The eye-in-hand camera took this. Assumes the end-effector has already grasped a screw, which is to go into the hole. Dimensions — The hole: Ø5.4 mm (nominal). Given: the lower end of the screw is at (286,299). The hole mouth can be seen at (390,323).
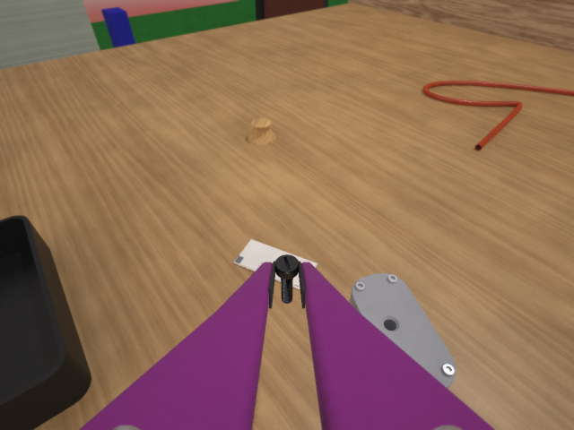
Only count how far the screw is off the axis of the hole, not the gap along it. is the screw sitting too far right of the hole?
no
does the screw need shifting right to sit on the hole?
yes
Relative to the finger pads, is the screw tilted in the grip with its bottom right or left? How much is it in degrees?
0°
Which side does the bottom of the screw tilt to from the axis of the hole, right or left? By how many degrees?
0°
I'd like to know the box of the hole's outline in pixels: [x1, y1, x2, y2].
[384, 318, 397, 329]
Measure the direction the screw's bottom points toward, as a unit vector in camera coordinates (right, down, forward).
[0.00, 0.73, 0.68]
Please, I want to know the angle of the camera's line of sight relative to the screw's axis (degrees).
33°
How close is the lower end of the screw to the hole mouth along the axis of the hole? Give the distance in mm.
7 mm
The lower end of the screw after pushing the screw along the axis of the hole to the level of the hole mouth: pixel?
(286,307)
